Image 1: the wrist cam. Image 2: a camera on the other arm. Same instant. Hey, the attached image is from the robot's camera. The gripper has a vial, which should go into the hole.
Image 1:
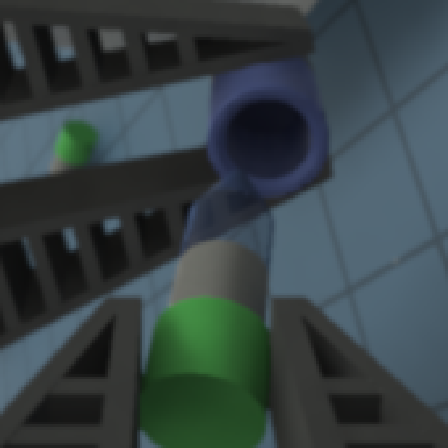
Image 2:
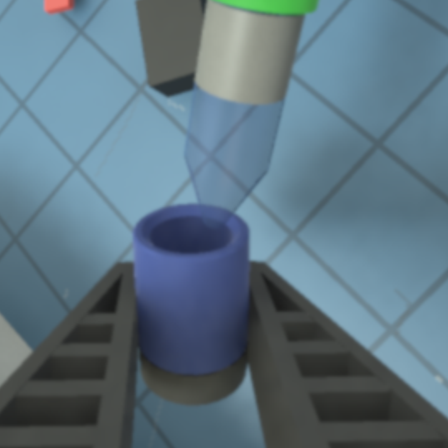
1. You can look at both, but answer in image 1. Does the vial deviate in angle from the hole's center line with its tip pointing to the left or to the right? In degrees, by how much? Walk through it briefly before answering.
Tip at [238, 178]
30 mm back along its center line: [213, 333]
If it were straight, that would be at [240, 297]
The difference has a component of 28.8 px to the left
At about 8.97 px/mm, that's 28.8 / 8.97 = 3.2 mm
Its rear end leans asin(3.2 / 30) = 6° that way, so its tip points to the right
Final answer: 6° right
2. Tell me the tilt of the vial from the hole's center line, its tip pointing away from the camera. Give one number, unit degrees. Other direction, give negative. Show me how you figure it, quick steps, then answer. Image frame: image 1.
If it were straight, the vial would be seen about 26° from end-on
It's seen about 36° from end-on
Its rear end leans 36 - 26 = 10° further from the camera, so its tip points nearer to the camera
Final answer: -10
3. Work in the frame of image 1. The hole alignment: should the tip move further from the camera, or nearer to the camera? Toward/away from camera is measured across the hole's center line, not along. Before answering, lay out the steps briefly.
Image 1: tip at [238, 178], hole at [268, 143]
Image 2: tip at [214, 222], hole at [190, 228]
Let g be the gap along the axis, d the offset away from image 1's camera, and s the offset to the right in image 1
s ≈ -4.5 mm
In image 1 it looks 4.5 mm out along the axis: 0.4 g + 0.91 d + 0.04 s = 4.5
In image 2 it looks 0.7 mm out along the axis: 0.88 g - 0.04 d + 0.47 s = 0.7
Solving: g = 3.4 mm, d = 3.7 mm
Final answer: nearer
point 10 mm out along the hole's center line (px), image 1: [271, 173]
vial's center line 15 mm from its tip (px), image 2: [232, 125]
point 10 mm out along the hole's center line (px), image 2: [189, 166]
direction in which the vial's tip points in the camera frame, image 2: [-0.13, 0.89, 0.45]
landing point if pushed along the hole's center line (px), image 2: [214, 243]
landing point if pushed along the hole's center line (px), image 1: [238, 167]
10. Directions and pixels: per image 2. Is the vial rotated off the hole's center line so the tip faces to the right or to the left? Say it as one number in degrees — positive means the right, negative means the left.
-9
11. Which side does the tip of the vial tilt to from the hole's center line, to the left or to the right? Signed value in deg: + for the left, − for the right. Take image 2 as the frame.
9
